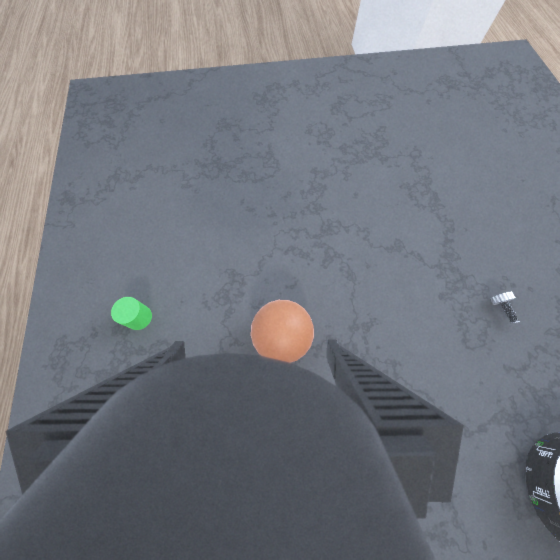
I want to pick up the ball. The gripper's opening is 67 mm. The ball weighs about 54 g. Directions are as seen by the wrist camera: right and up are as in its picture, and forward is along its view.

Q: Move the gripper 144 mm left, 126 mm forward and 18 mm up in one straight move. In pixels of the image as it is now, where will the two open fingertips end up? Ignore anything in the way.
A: (73, 296) and (147, 296)

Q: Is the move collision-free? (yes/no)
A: yes
